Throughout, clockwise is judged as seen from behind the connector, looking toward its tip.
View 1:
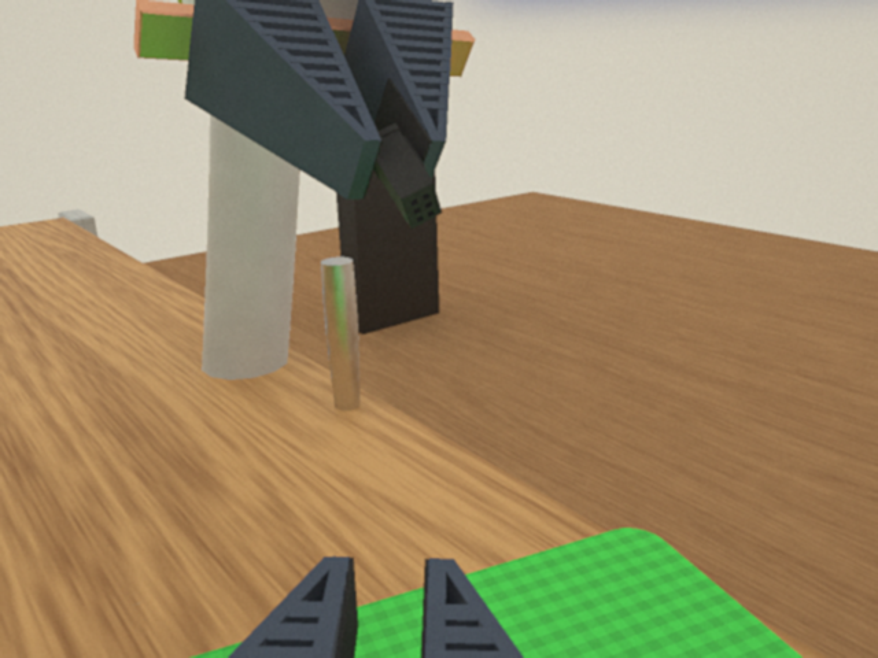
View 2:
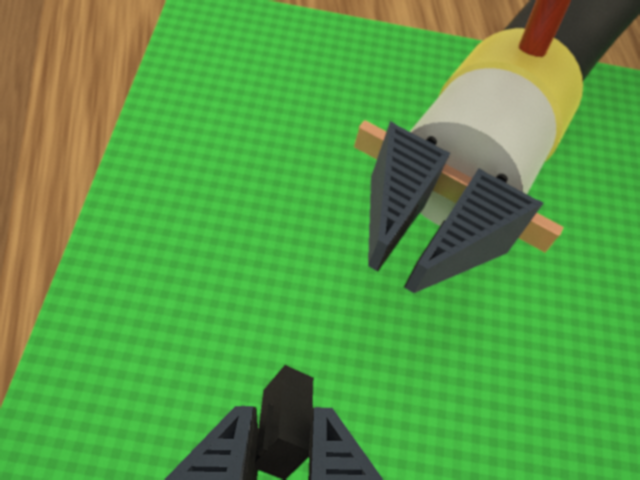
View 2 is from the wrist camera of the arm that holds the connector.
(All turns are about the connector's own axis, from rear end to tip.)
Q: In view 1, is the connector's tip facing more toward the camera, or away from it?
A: Toward
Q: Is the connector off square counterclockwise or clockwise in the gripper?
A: Clockwise
